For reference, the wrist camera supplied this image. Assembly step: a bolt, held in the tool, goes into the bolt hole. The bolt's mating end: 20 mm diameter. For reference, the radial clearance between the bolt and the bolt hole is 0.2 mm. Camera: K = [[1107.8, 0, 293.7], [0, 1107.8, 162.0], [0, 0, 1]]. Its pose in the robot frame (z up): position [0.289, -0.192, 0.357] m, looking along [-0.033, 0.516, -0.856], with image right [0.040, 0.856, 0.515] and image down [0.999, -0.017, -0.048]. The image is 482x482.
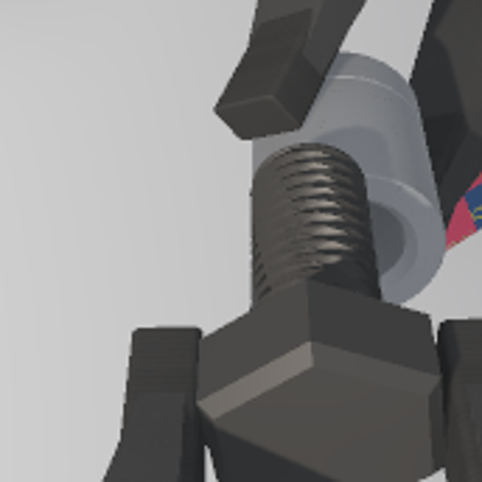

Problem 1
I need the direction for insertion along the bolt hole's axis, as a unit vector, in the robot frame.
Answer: [-0.63, 0.39, -0.67]
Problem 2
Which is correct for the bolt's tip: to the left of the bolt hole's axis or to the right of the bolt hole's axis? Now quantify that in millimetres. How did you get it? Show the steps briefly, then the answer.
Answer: Tip at [308, 186], bolt hole at [349, 251]
Gap along the axis ≈ 1.6 mm
Pushed straight in, it lands at [307, 180]
Its miss has a component of 35.5 px left
Scale that way ≈ 5.72 px/mm
Offset = 35.5 / 5.72 = 6.2 mm
Answer: 6.2 mm left
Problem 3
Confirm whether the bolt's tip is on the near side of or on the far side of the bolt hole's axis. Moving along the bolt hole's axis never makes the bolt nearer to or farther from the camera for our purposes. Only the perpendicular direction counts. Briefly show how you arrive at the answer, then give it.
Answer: Tip at [308, 186], bolt hole at [349, 251]
Gap along the axis ≈ 1.6 mm
Pushed straight in, it lands at [307, 180]
Its miss has a component of 73.7 px to the near side
Scale that way ≈ 4.38 px/mm
Offset = 73.7 / 4.38 = 16.8 mm
Answer: near side
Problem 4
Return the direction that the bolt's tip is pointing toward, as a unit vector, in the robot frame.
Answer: [-0.63, 0.39, -0.67]
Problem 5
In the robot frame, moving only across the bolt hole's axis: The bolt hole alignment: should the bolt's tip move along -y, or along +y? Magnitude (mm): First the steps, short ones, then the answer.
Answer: Move right ≈ 6.2 mm, along [-0.05, 0.84, 0.54]
Move to the far side ≈ 16.8 mm, along [0.77, 0.37, -0.51]
y: 6.2 × 0.84 + 16.8 × 0.37 = 11.4 mm
Answer: 11.4 mm +y
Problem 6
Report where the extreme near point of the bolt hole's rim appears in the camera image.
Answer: [346, 207]
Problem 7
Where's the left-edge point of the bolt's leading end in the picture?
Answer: [255, 191]
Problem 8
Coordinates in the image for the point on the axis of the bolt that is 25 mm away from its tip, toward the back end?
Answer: [315, 289]
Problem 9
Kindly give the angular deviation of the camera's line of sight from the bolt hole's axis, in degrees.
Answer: 42
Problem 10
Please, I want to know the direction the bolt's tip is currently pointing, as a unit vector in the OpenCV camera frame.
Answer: [-0.03, -0.60, 0.80]
